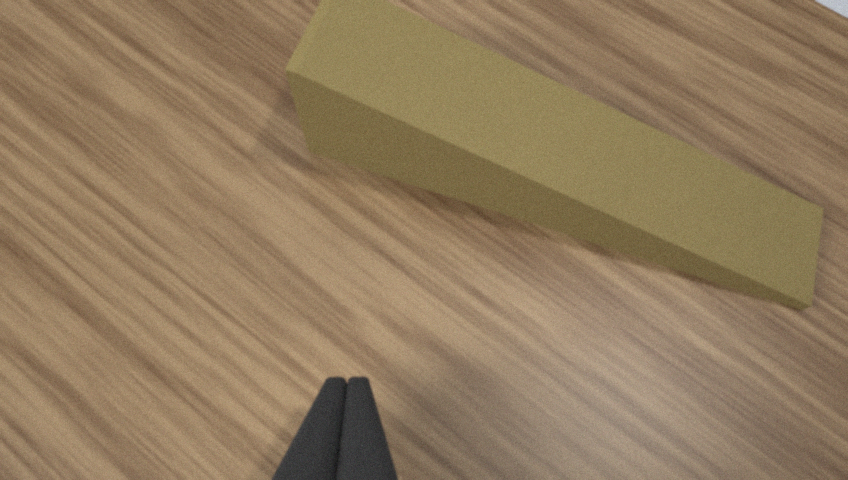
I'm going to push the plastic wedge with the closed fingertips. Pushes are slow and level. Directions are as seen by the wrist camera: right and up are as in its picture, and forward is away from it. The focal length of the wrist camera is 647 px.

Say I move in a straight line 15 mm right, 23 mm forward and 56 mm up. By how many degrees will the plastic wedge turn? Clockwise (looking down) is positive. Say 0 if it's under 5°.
16

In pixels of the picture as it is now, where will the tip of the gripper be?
[436, 111]

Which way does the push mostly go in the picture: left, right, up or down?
up

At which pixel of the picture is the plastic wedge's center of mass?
[500, 138]
